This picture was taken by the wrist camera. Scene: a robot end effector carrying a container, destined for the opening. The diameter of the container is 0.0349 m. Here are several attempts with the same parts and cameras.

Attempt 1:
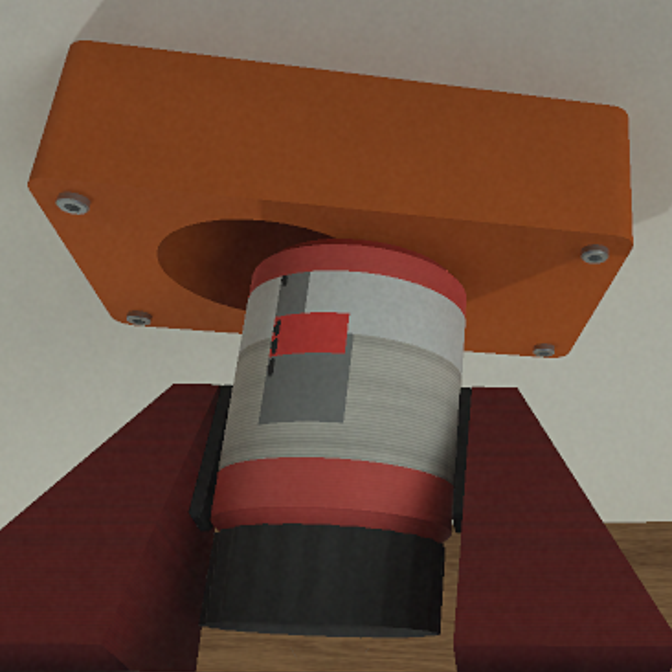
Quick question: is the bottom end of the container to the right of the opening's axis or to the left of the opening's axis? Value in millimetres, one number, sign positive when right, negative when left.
+14.5

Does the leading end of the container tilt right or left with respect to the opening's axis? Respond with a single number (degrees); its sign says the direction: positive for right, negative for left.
0

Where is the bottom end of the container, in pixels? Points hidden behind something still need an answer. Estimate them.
[362, 282]

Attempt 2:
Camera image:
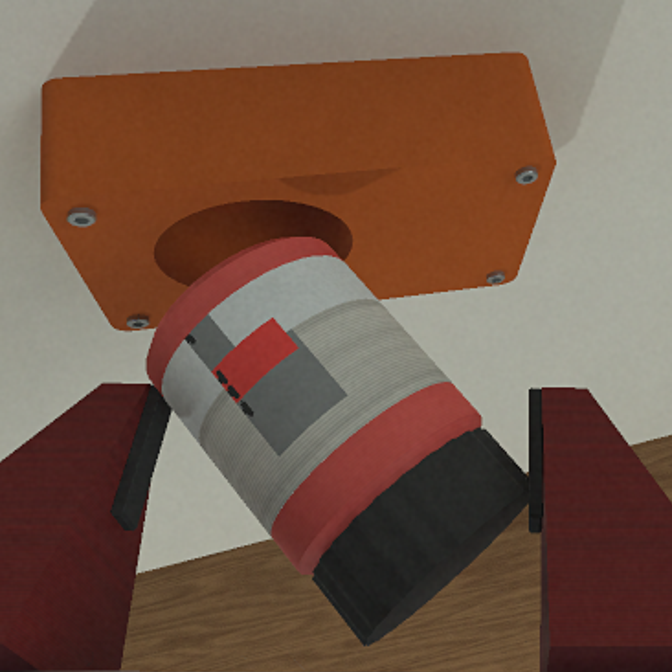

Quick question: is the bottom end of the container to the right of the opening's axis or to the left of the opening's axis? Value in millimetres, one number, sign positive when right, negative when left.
-3.9

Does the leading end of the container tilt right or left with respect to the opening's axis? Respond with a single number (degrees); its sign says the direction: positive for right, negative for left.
-29

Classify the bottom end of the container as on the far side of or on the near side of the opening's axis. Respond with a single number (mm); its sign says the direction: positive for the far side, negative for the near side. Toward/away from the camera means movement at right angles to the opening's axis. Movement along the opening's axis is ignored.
-17.0

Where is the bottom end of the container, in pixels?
[239, 306]

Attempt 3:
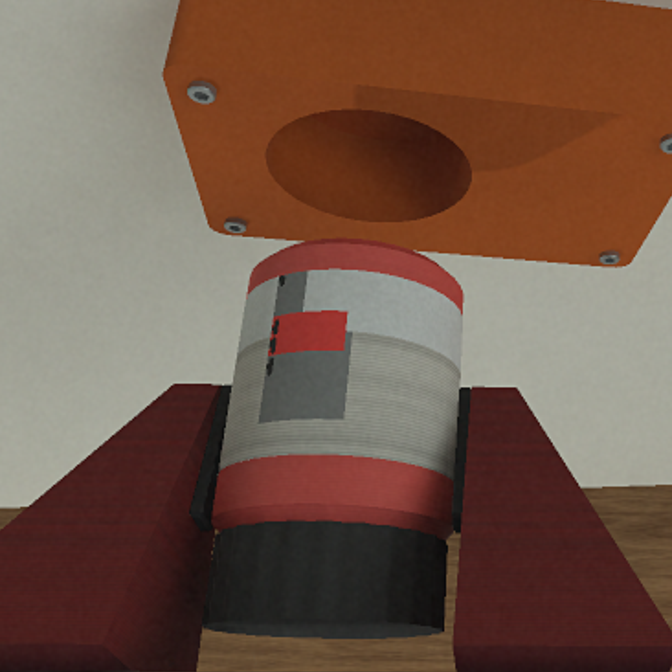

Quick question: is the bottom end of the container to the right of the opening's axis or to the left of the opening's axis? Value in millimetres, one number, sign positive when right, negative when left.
0.0

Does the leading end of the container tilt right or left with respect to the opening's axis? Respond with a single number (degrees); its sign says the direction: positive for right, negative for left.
0

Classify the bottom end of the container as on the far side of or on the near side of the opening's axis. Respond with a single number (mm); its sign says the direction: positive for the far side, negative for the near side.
0.0

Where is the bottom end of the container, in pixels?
[359, 282]

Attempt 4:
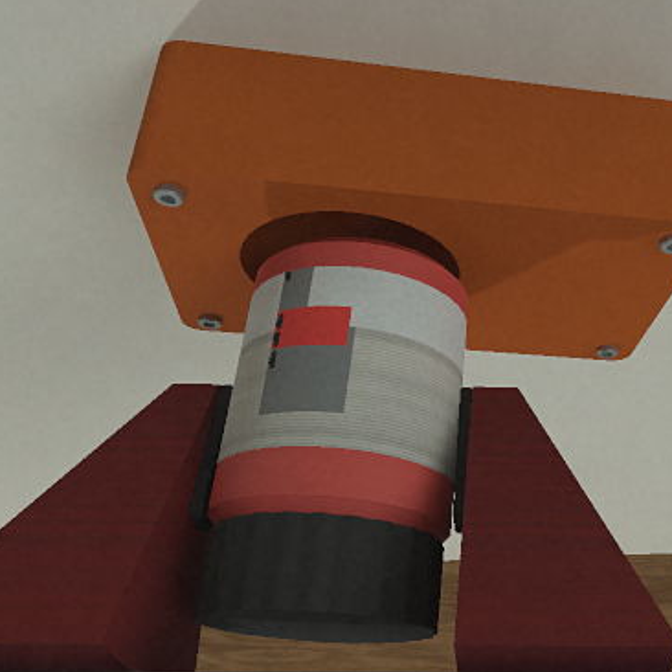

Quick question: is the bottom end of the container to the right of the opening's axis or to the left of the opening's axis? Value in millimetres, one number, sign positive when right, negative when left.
+2.5

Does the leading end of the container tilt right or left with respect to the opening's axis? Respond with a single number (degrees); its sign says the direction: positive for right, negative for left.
+2

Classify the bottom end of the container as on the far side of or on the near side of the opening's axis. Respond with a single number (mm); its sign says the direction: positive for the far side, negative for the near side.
+1.2

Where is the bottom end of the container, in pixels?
[365, 285]

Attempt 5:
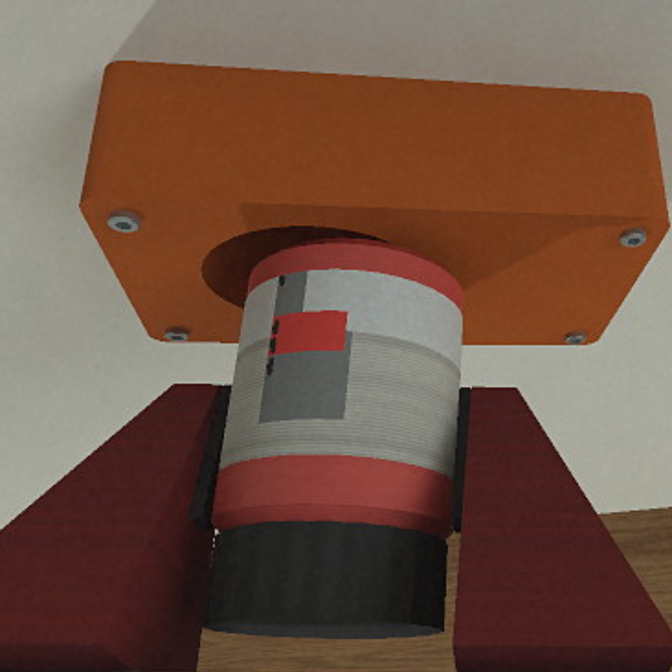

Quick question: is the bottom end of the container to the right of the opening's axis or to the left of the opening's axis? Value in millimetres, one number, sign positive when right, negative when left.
+7.2

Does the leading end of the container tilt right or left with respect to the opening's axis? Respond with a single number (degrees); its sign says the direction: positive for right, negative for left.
+4

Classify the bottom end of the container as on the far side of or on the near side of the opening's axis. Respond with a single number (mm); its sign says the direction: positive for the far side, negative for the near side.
-1.7

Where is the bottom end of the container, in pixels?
[359, 282]

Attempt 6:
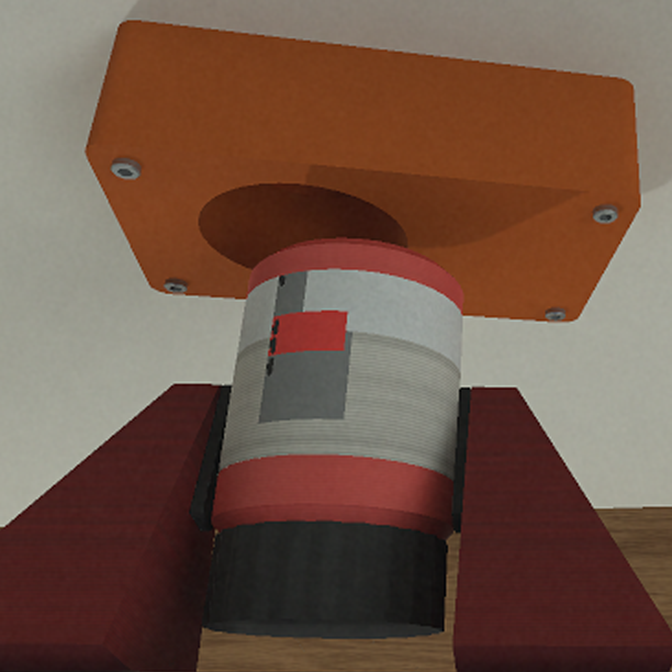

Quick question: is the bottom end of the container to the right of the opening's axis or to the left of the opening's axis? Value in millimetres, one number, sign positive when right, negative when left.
+9.9

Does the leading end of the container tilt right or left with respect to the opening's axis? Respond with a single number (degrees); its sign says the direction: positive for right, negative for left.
0

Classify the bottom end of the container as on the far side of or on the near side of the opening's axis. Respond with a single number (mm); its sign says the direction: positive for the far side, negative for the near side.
-7.2

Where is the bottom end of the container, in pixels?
[359, 282]

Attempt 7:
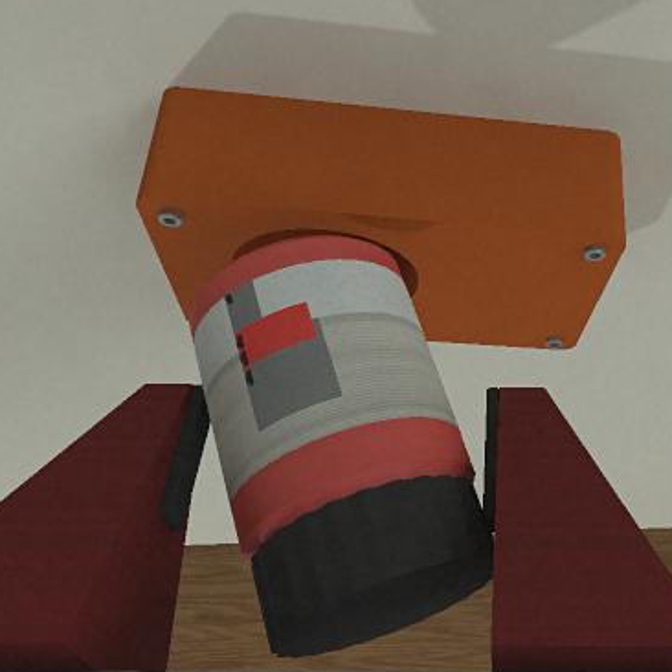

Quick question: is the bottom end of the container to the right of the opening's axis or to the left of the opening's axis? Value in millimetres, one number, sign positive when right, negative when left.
-5.0

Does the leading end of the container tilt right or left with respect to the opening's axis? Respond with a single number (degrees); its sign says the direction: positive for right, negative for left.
-20

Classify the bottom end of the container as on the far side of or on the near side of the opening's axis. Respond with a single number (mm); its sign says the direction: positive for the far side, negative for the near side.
-21.4

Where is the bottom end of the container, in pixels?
[296, 292]

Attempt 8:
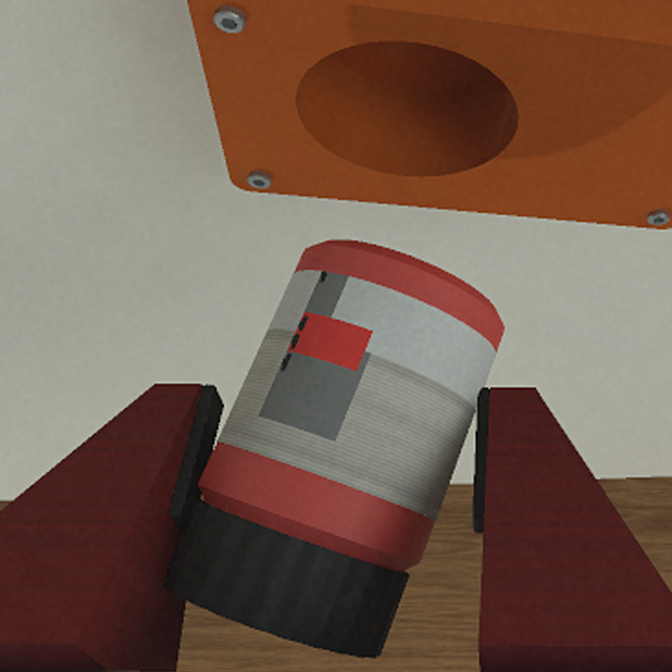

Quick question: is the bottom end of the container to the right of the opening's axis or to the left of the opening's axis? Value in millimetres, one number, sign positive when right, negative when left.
+2.0

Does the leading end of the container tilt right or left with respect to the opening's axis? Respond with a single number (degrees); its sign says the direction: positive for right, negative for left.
+17

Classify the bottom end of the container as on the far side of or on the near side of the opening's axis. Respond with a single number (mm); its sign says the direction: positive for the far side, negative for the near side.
+12.0

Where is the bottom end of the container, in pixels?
[408, 284]
